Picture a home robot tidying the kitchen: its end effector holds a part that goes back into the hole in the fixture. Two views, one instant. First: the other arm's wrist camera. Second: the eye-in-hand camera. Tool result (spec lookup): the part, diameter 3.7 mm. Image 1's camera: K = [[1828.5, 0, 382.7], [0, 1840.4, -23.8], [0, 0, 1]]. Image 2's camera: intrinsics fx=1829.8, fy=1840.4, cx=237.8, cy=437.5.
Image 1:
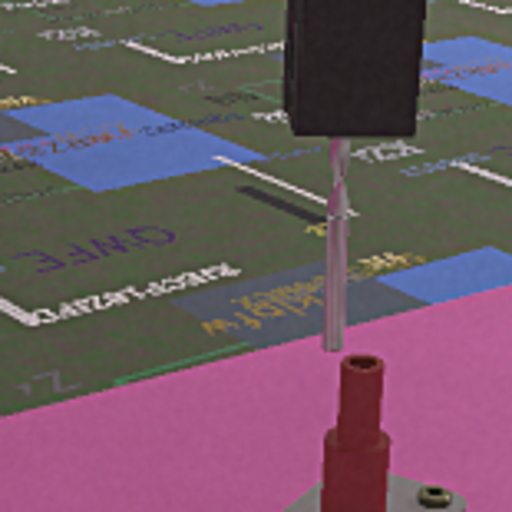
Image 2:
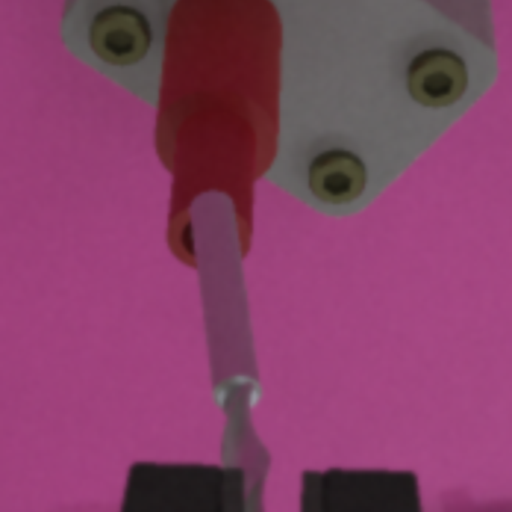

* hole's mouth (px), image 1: (362, 362)
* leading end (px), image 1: (332, 349)
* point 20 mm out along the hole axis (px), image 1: (370, 250)
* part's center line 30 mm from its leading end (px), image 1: (339, 174)
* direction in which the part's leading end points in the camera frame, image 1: [-0.04, 1.00, 0.07]
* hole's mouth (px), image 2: (209, 238)
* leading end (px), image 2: (211, 206)
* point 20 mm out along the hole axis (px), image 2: (197, 400)
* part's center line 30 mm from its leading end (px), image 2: (246, 463)
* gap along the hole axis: 2 mm
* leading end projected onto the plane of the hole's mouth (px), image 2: (212, 189)
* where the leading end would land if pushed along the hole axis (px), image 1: (331, 361)

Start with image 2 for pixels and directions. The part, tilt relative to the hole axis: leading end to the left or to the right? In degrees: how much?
left, 8°

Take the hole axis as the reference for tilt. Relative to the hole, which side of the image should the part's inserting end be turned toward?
Right

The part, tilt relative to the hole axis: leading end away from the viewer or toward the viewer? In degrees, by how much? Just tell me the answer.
away, 1°

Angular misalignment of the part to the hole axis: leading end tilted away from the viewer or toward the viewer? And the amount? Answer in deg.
away, 1°

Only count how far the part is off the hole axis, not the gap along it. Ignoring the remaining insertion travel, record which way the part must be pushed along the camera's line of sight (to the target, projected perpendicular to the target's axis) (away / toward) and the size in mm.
Away, 5 mm

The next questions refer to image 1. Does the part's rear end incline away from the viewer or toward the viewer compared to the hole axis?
away
